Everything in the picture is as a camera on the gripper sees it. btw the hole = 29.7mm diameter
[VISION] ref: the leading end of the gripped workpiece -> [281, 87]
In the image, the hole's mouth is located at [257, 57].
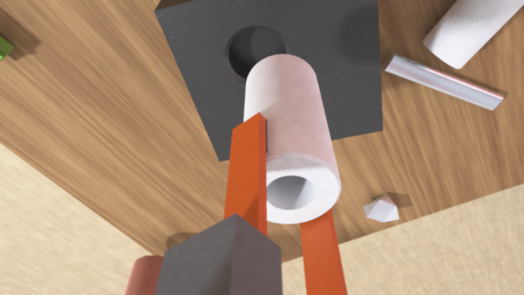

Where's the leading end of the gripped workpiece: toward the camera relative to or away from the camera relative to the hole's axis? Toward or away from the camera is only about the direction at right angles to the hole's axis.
Toward

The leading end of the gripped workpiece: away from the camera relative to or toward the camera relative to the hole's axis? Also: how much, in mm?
Toward, 6.5 mm

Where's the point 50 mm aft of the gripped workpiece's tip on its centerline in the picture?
[288, 171]

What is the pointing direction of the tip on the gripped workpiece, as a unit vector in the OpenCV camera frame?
[0.00, -0.64, 0.77]

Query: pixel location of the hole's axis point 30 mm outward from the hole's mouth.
[257, 88]

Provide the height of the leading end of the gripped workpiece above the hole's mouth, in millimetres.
40.8 mm

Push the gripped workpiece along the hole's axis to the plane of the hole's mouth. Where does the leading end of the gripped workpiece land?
[277, 44]
